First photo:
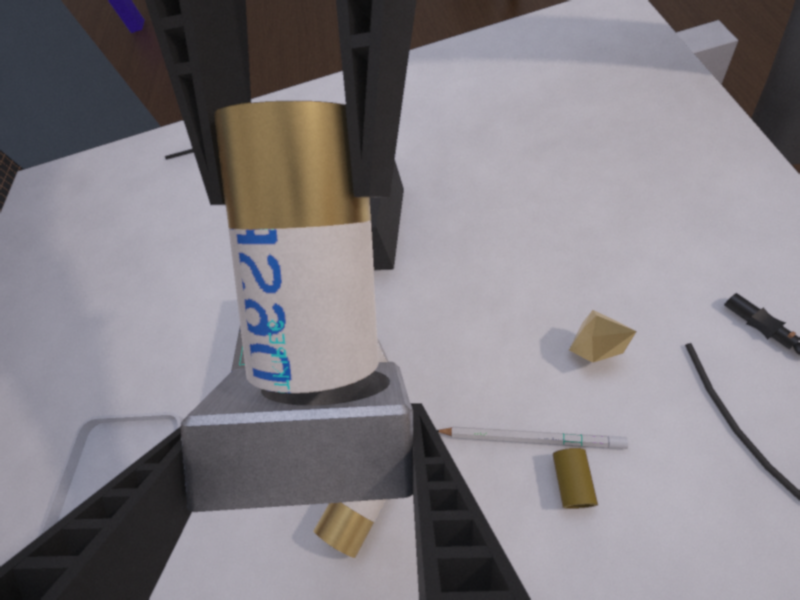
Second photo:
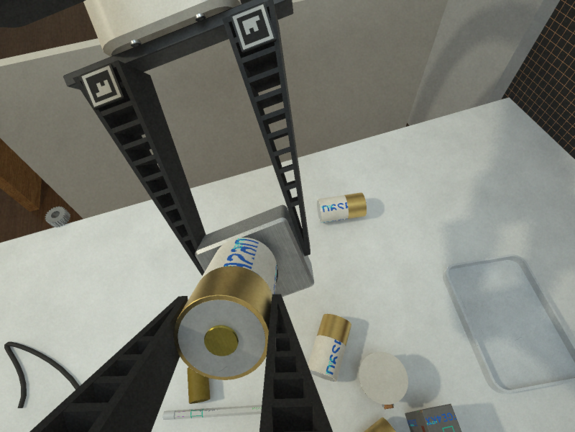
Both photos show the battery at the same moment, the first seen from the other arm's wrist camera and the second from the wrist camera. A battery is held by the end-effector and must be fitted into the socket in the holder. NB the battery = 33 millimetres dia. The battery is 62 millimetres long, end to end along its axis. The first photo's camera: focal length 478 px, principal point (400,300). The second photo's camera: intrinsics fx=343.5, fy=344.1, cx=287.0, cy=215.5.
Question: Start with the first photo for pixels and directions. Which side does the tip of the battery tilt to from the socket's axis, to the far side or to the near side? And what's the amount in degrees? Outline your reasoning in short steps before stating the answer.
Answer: If it were straight, the battery would be seen about 75° from end-on
It's seen about 70° from end-on
Its rear end leans 75 - 70 = 5° to the near side, so its tip points to the far side
Answer: far side, 5°
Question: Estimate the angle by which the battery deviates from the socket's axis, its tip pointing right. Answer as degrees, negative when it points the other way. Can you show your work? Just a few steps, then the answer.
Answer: Tip at (313,367)
50 mm back along its center line: (295,163)
If it were straight, that would be at (303,165)
The difference has a component of 7.3 px left
At about 4.31 px/mm, that's 7.3 / 4.31 = 1.7 mm
Its rear end leans asin(1.7 / 50) = 2° that way, so its tip points right
Answer: 2
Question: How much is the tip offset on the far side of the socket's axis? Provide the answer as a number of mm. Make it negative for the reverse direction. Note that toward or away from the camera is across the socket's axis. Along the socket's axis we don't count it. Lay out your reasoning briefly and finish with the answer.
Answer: The first photo: tip at (313,367), socket at (326,383)
The second photo: tip at (244,268), socket at (246,272)
Let g be the gap along the axis, d the offset away from the first photo's camera, and s the offset to the right in the first photo
s ≈ -3.1 mm
In the first photo it looks 4.4 mm out along the axis: 0.96 g + 0.28 d = 4.4
In the second photo it looks -1.3 mm across the axis (right is positive): 0.65 d - 0.76 s = -1.3
Solving: g = 6.2 mm, d = -5.6 mm
Answer: -5.6
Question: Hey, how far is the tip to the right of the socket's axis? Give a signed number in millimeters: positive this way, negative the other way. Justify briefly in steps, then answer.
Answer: Tip at (313,367), socket at (326,383)
Gap along the axis ≈ 6.3 mm
Pushed straight in, it lands at (315,391)
Its miss has a component of 12.0 px left
Scale that way ≈ 3.87 px/mm
Offset = 12.0 / 3.87 = 3.1 mm
Answer: -3.1
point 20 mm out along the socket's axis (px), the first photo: (323,310)
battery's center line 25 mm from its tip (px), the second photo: (237,290)
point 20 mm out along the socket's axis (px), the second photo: (241,293)
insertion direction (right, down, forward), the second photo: [-0.01, -0.35, 0.94]
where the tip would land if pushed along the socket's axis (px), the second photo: (246,262)
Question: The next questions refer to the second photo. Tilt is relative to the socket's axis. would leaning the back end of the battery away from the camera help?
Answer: yes
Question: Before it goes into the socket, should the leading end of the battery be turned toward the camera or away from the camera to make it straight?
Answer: toward
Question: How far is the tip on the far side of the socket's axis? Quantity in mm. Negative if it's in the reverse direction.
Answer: -6.2
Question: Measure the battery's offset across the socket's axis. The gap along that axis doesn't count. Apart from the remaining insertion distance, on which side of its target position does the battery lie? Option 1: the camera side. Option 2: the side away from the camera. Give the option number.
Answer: 1
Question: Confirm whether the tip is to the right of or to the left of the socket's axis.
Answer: left
